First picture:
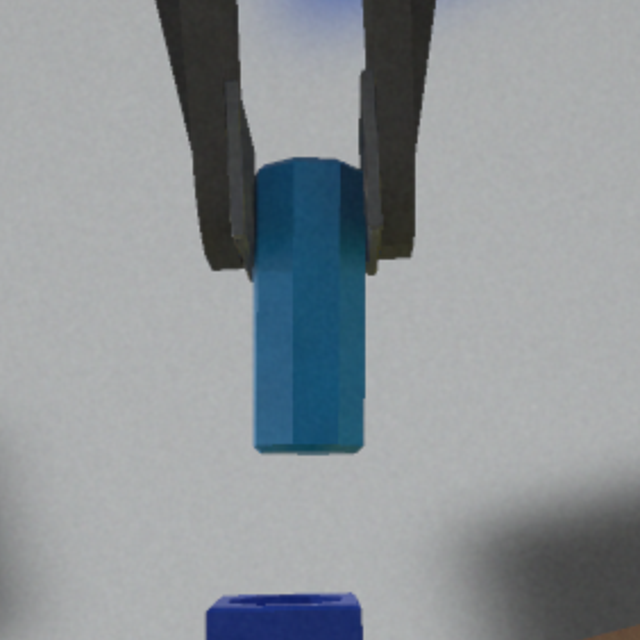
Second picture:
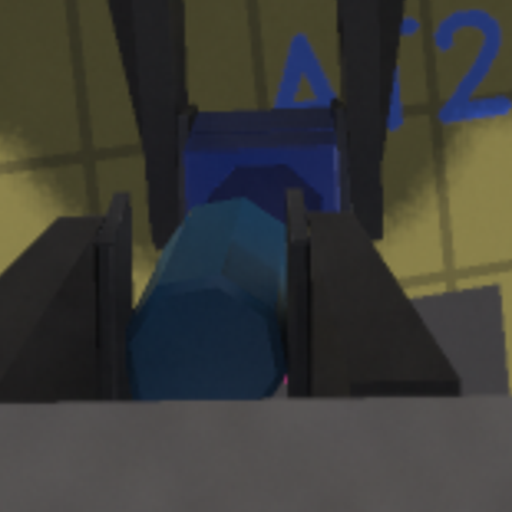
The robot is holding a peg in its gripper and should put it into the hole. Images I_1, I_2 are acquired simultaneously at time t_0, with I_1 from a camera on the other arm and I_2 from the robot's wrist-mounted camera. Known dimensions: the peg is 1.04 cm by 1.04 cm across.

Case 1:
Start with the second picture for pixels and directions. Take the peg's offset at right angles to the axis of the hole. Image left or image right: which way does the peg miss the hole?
Image left
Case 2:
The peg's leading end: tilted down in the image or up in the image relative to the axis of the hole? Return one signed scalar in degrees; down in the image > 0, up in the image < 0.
1
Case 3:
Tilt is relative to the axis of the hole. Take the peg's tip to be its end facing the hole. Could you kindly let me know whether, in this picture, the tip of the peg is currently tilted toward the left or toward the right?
The tip is tilted toward the right.
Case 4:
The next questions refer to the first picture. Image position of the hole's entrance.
[285, 599]
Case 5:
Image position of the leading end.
[307, 453]
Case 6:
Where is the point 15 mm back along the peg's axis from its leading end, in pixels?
[308, 298]
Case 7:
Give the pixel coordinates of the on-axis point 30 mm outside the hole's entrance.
[278, 292]
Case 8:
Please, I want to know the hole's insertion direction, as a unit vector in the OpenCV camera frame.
[0.02, 1.00, 0.00]
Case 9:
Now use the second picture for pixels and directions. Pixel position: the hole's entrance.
[263, 224]
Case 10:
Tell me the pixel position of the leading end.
[230, 260]
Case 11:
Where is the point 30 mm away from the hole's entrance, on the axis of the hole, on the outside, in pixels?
[257, 320]
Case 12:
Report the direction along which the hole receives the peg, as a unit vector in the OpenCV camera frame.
[0.03, -0.06, 1.00]
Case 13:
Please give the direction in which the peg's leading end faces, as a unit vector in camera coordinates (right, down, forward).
[0.06, -0.04, 1.00]
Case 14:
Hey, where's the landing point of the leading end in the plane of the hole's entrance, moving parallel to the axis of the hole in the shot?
[236, 221]
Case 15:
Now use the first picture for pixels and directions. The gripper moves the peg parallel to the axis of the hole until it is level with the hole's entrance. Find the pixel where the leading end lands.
[311, 599]
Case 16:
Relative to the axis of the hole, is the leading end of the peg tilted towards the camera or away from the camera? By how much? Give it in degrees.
Away, 1 deg
